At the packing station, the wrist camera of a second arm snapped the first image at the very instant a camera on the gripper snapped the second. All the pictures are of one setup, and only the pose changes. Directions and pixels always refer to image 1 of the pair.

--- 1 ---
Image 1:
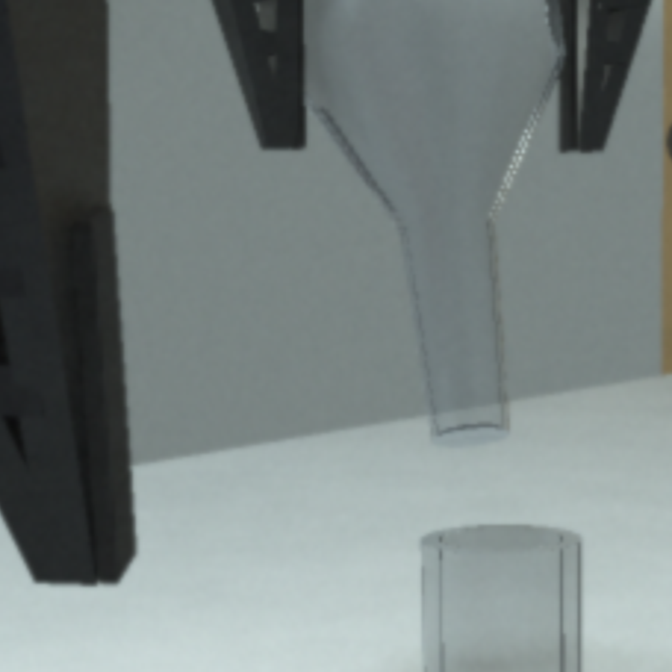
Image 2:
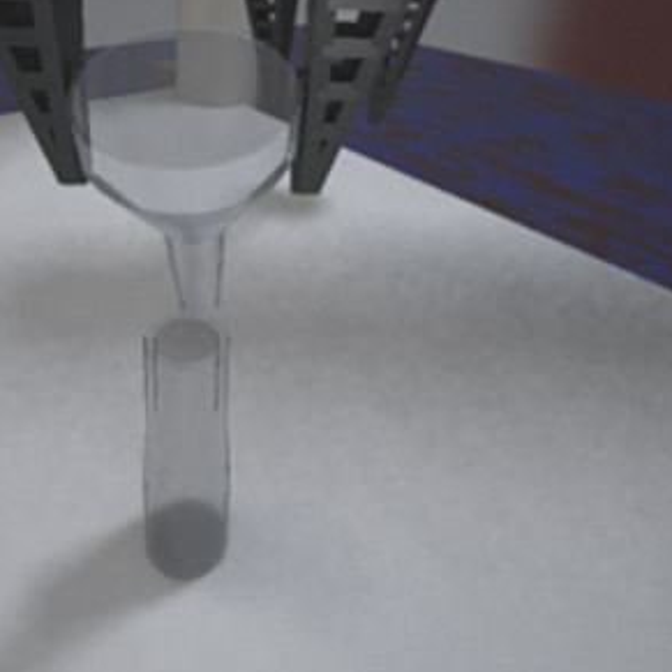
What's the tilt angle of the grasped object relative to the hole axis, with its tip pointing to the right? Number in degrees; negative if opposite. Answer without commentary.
+6
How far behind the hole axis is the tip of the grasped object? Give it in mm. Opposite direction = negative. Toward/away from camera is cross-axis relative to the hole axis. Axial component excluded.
+1
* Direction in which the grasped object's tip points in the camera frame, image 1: [0.12, 0.97, -0.19]

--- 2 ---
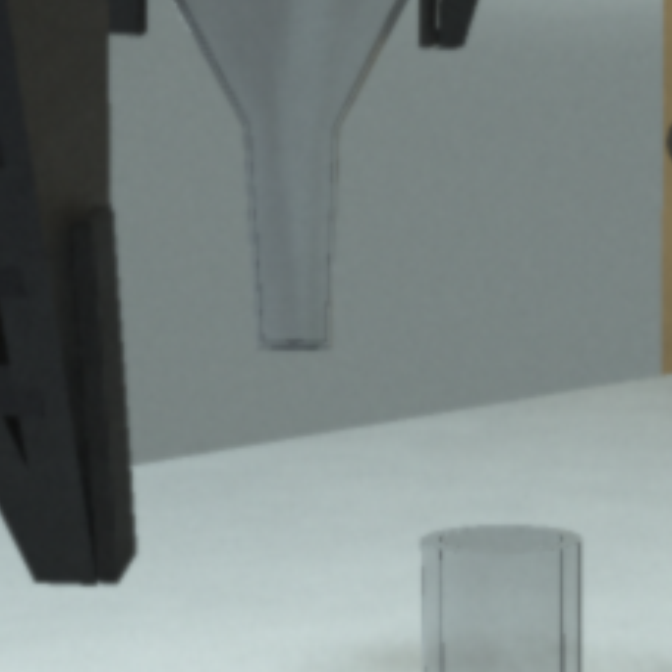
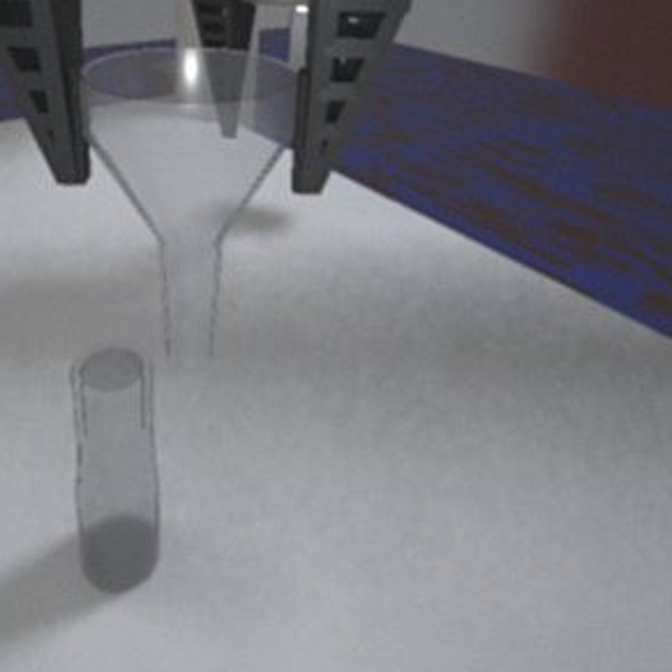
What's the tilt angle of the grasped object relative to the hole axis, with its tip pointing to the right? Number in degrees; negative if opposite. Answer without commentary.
-1
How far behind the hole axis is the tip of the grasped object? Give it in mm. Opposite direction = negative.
+14
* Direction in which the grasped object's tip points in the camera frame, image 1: [-0.01, 0.99, 0.15]
